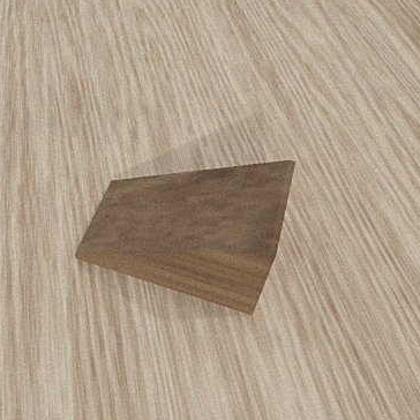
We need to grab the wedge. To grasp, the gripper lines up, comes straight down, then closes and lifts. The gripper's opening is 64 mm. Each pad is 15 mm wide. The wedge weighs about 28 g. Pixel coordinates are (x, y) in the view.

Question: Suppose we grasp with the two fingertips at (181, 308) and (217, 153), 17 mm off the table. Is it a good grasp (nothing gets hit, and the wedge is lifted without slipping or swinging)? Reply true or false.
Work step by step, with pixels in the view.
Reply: Way in: clear.
The fingers overlap it by 14 mm from their tips.
Width at the pads: 35 mm
Once gripped, the pads press on it head-on.
Weight: about 28 g
Center of mass: (202, 230), 0 mm horizontally from the middle of where it's gripped
The pads can hold that.
Answer: true
